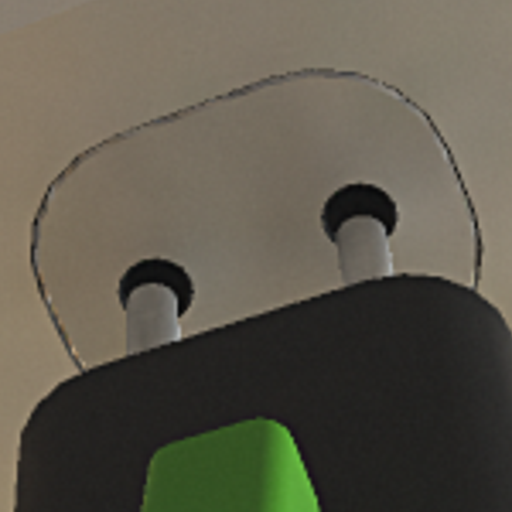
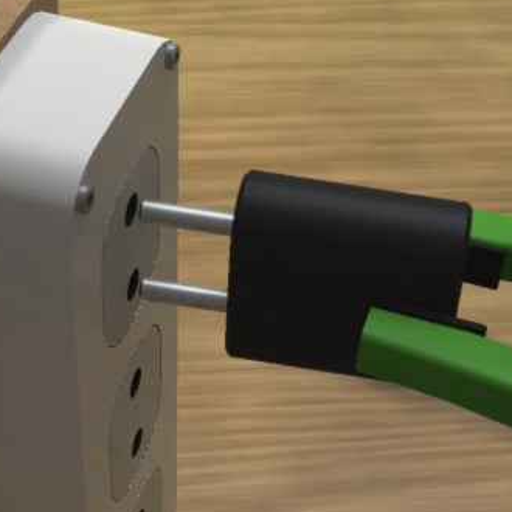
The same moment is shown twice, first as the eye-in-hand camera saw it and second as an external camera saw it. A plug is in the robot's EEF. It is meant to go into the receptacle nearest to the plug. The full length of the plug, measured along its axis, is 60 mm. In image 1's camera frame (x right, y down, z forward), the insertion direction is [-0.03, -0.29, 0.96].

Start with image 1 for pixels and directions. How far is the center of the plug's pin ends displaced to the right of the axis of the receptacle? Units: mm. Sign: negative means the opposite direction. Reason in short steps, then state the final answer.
Tip at (255, 267), receptacle at (257, 254)
Gap along the axis ≈ 1.6 mm
Pushed straight in, it lands at (255, 258)
Its miss has a component of 1.8 px to the left
Scale that way ≈ 11.53 px/mm
Offset = 1.8 / 11.53 = 0.2 mm
Answer: -0.2

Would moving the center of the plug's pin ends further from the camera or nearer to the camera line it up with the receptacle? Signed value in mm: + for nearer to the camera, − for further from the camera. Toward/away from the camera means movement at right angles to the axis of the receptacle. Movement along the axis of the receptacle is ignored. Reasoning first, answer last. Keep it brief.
Image 1: tip at (255, 267), receptacle at (257, 254)
Image 2: tip at (140, 250), receptacle at (132, 248)
Let g be the gap along the axis, d the offset away from image 1's camera, and s the offset to the right in image 1
s ≈ -0.2 mm
In image 1 it looks 1.1 mm out along the axis: 0.5 g + 0.87 d = 1.1
In image 2 it looks 1.6 mm out along the axis: 0.96 g + 0.24 d - 0.11 s = 1.6
Solving: g = 1.6 mm, d = 0.4 mm
Answer: +0.4

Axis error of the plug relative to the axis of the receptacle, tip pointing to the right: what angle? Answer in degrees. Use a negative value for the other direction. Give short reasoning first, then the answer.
Tip at (255, 267)
10 mm back along its center line: (262, 342)
If it were straight, that would be at (257, 330)
The difference has a component of 4.4 px to the right
At about 12.26 px/mm, that's 4.4 / 12.26 = 0.4 mm
Its tail end leans asin(0.4 / 10) = 2° that way, so its tip points to the left
Answer: -2

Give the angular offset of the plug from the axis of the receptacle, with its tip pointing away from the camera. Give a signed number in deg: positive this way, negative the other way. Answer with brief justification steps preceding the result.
Tip at (255, 267)
10 mm back along its center line: (262, 342)
If it were straight, that would be at (257, 330)
The difference has a component of 11.9 px further from the camera
At about 10.76 px/mm, that's 11.9 / 10.76 = 1.1 mm
Its tail end leans asin(1.1 / 10) = 6° that way, so its tip points nearer to the camera
Answer: -6

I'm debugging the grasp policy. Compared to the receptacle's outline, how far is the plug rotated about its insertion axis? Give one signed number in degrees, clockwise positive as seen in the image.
3°

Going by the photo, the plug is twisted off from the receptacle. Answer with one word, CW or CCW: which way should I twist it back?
CCW

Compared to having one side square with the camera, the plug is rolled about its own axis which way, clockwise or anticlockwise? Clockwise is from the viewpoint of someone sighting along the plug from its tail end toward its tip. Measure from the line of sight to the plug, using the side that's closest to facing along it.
anticlockwise

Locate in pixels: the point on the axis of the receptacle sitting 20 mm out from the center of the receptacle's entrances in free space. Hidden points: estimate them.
(261, 386)

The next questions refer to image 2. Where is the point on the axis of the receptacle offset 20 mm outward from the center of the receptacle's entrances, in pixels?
(234, 272)

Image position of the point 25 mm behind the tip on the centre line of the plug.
(273, 270)

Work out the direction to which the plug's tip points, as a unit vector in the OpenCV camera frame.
[-0.99, -0.15, 0.03]

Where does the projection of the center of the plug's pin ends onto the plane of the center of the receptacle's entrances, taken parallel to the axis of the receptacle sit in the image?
(132, 248)
